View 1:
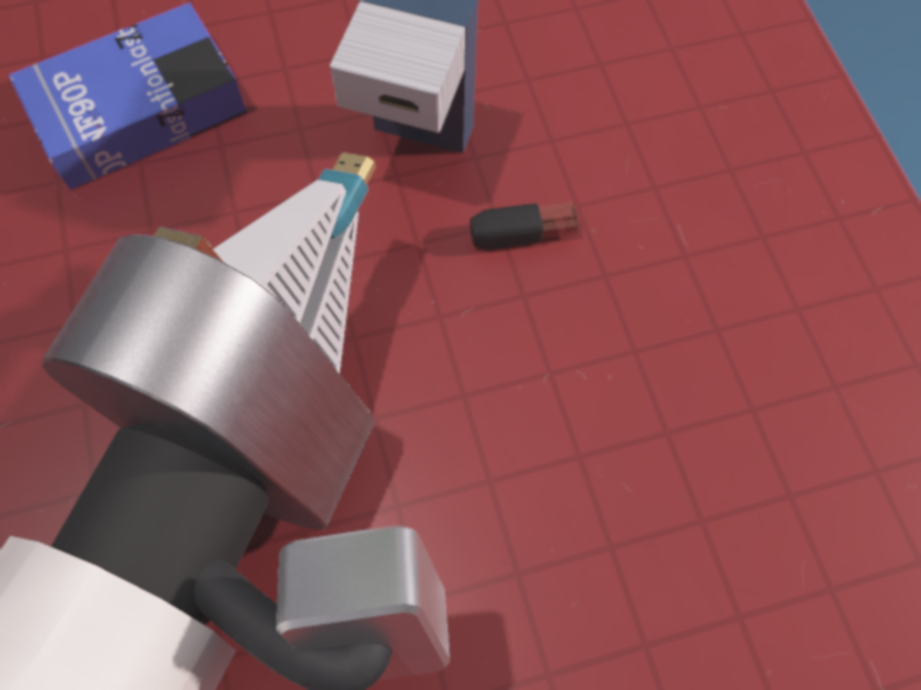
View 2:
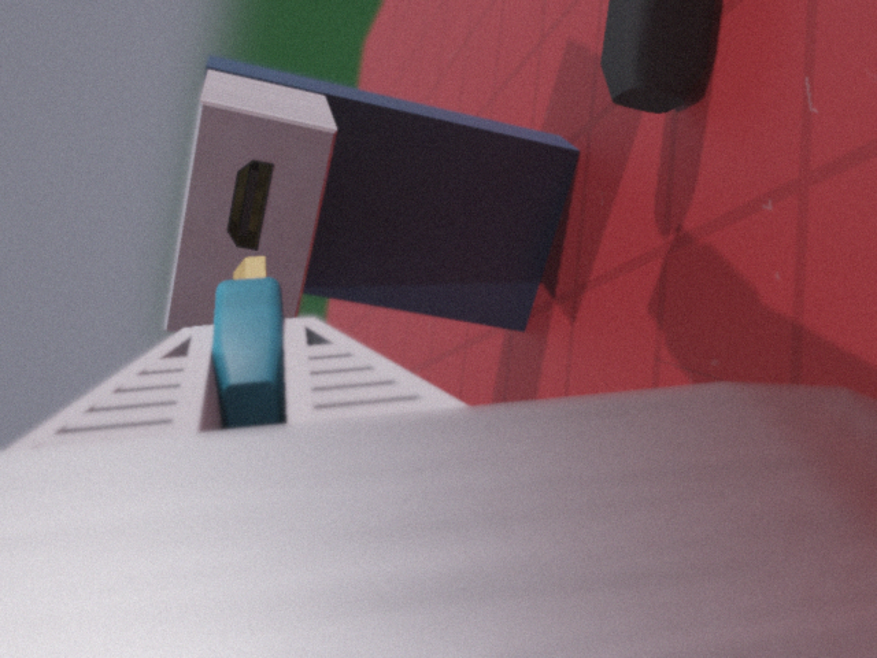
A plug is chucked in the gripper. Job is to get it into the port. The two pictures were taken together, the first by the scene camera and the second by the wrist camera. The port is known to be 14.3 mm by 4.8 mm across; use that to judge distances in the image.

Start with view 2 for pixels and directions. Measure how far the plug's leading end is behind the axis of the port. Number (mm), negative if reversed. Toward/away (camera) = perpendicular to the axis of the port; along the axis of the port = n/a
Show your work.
View 2: leading end at (253, 301), port at (248, 204)
View 1: leading end at (357, 158), port at (398, 102)
Let g be the gap along the axis, d the offset away from view 2's camera, and s the offset to the right in view 2
s ≈ 0.8 mm
In view 2 it looks 13.6 mm out along the axis: 0.28 g + 0.96 d - 0.01 s = 13.6
In view 1 it looks 23.2 mm out along the axis: 0.81 g + 0.27 d + 0.52 s = 23.2
Solving: g = 25.9 mm, d = 6.6 mm
Final answer: 6.6
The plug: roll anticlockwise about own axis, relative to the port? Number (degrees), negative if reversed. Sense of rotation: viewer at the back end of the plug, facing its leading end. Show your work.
Across its leading end, its midline runs from (237, 303) to (269, 300)
Matched to the port, that would run from (237, 299) to (269, 304)
So it's rolled about 16° anticlockwise
Final answer: 16
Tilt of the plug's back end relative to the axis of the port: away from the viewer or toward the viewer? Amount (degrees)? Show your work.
If it were straight, the plug would be seen about 22° from end-on
It's seen about 26° from end-on
Its back end leans 26 - 22 = 4° away from the viewer, so its leading end points toward the viewer
Final answer: 4 deg away
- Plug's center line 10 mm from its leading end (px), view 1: (345, 181)
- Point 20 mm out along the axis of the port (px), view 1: (380, 146)
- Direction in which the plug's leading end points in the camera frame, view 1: [0.37, -0.85, 0.37]
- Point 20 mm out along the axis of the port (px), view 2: (248, 243)
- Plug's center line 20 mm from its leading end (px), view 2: (253, 372)
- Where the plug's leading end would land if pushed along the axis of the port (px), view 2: (253, 244)
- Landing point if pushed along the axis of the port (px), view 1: (381, 101)
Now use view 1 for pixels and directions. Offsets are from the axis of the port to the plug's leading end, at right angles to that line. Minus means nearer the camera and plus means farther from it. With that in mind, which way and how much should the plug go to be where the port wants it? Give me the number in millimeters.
-3.8 mm
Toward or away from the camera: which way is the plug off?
Away from the camera
